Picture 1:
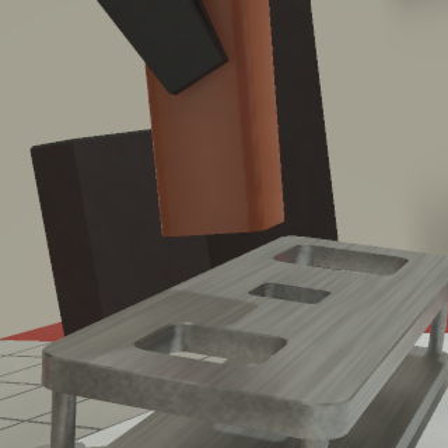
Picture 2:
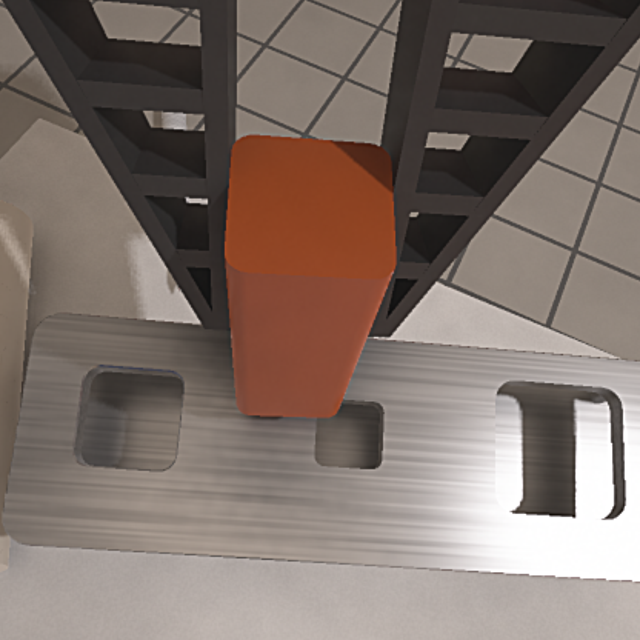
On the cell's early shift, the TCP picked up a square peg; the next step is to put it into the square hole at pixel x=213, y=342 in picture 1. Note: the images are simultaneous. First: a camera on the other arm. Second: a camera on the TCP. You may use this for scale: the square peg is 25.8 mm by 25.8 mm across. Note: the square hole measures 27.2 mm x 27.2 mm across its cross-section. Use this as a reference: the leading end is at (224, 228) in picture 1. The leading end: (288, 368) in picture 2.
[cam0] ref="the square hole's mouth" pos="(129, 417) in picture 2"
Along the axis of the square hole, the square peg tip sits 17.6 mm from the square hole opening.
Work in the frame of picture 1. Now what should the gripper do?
Tilt the square peg's rear end 9.6° right and 3.8° toward the camera, pivoting on its leading end. Turn it 2.6° clockwise, as seen from its rear end. Move the square peg 0.6 mm left and 44.3 mm toward the camera. Then guide it straight in.
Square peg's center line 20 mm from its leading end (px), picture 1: (217, 145)
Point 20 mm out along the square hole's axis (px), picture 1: (220, 249)
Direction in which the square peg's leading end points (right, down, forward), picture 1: [0.09, 0.96, 0.26]
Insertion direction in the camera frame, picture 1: [-0.08, 0.94, 0.32]
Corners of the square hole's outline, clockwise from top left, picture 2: (85, 365), (184, 372), (173, 471), (71, 464)
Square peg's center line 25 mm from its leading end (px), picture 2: (295, 324)
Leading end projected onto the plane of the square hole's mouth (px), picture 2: (287, 381)
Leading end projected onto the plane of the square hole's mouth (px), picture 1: (219, 298)
